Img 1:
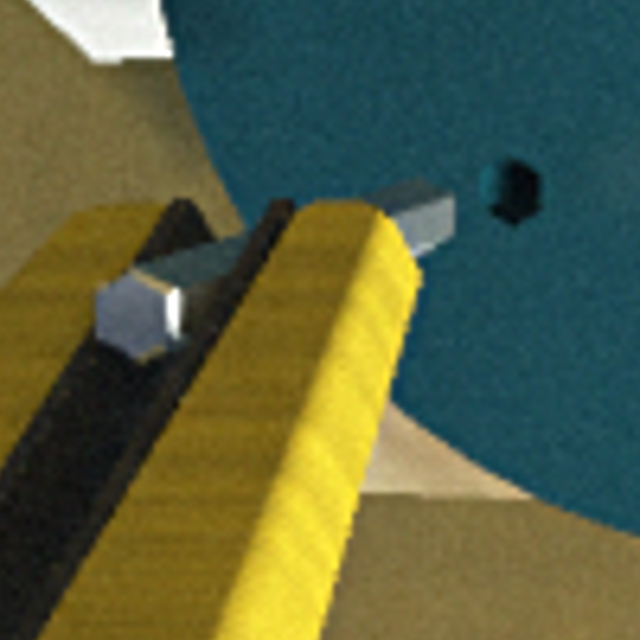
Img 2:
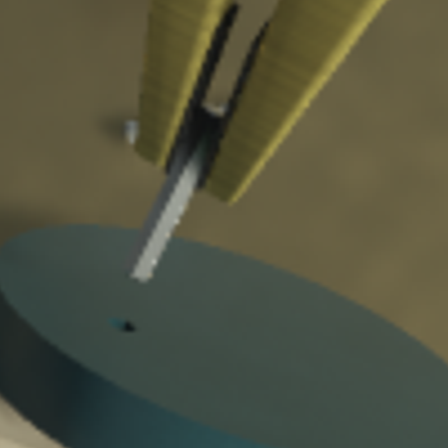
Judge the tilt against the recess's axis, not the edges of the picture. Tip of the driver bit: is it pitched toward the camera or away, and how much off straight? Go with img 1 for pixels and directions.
Away, 7.5°
